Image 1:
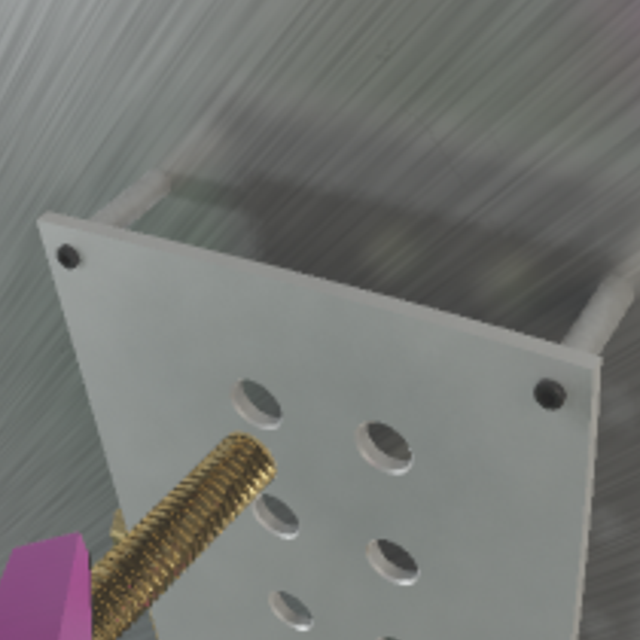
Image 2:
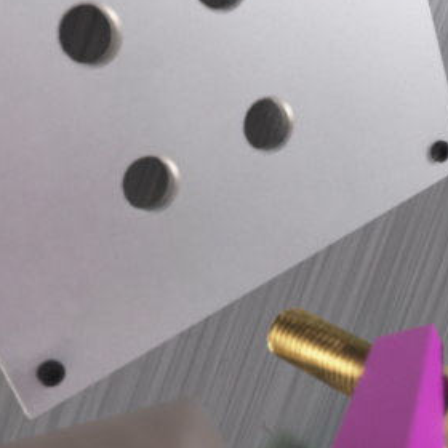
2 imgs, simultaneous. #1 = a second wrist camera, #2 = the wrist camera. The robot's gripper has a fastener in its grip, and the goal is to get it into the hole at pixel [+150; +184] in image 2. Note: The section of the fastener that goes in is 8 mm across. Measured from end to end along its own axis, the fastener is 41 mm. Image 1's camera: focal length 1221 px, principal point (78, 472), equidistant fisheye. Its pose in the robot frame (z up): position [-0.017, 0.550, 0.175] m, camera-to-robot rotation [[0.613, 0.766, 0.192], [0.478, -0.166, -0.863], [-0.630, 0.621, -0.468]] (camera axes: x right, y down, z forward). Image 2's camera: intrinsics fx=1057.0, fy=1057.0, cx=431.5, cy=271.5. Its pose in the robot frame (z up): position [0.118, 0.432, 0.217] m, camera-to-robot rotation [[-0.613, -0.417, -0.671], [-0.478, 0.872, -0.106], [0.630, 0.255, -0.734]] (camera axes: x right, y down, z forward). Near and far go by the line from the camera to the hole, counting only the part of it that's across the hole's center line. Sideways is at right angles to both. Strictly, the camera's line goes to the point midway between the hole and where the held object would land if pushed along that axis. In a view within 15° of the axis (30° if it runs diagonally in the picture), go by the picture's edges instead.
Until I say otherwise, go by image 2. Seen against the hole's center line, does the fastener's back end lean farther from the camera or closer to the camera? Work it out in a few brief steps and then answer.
Tip at (288, 332)
10 mm back along its center line: (329, 353)
If it were straight, that would be at (326, 353)
The difference has a component of 1.9 px farther from the camera
At about 5.52 px/mm, that's 1.9 / 5.52 = 0.3 mm
Its back end leans asin(0.3 / 10) = 2° that way, so its tip points closer to the camera
So: farther
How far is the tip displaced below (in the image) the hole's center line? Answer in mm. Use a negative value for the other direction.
+10.4
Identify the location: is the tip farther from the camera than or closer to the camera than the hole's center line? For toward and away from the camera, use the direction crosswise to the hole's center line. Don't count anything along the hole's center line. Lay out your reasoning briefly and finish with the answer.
Image 2: tip at (288, 332), hole at (150, 184)
Image 1: tip at (251, 456), hole at (383, 448)
Let g be the gap along the axis, d the offset away from image 2's camera, and s the offset downward in image 2
s ≈ 10.4 mm
In image 2 it looks 26.5 mm out along the axis: 0.46 g + 0.89 d - 0.06 s = 26.5
In image 1 it looks 10.8 mm out along the axis: 0.78 g - 0.23 d - 0.58 s = 10.8
Solving: g = 26.5 mm, d = 16.8 mm
So: farther
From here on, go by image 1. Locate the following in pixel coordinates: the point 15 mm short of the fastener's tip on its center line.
(175, 533)
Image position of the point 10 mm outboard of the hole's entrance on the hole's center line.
(347, 492)
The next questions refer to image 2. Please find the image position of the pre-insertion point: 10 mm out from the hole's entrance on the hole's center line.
(179, 197)
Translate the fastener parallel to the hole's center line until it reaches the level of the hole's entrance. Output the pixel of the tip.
(204, 284)
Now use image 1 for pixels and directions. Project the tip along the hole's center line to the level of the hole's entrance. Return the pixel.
(360, 334)
